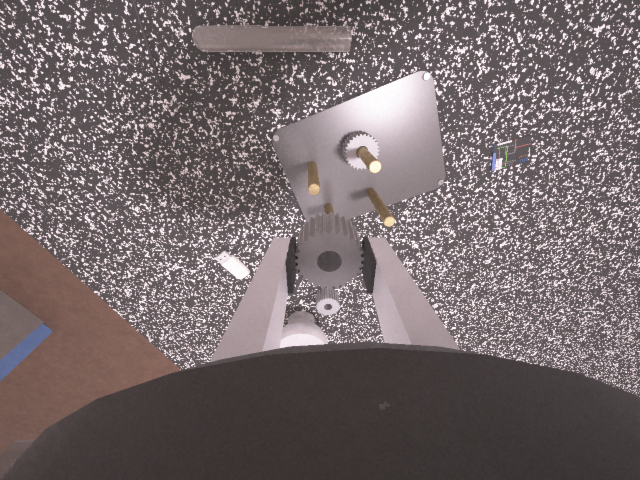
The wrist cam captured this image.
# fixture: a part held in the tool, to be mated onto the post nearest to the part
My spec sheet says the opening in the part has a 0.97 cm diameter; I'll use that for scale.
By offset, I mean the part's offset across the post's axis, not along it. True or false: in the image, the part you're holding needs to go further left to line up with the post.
True

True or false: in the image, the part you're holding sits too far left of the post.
False

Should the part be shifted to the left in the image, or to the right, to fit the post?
It should be shifted to the left.

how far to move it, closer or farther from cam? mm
closer, 2 mm
